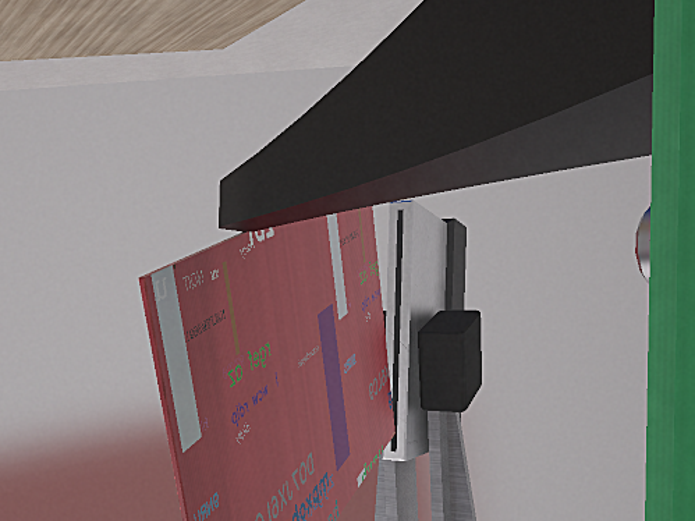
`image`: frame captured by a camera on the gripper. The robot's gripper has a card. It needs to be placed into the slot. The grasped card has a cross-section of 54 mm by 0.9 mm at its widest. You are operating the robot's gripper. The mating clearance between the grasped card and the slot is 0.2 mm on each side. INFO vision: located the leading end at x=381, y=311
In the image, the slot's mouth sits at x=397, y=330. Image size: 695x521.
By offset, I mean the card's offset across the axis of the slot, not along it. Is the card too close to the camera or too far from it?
Too close
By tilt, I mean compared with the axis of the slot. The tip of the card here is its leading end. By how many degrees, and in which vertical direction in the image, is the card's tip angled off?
18° up
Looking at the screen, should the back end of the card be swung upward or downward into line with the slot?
upward
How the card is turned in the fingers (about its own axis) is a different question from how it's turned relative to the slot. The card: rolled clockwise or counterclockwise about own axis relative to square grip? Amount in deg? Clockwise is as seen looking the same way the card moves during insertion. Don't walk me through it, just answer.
counterclockwise, 1°
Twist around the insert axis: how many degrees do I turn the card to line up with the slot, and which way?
2°, clockwise
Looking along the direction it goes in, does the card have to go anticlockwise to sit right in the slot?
No
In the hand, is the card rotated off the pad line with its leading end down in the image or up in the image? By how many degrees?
up, 20°
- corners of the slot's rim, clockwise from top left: x=397, y=214, x=403, y=213, x=396, y=447, x=390, y=447
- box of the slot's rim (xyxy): [390, 213, 403, 447]
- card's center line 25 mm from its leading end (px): x=342, y=347
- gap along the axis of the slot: 17.6 mm
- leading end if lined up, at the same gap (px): x=374, y=327
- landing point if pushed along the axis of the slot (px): x=403, y=315
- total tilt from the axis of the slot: 18°
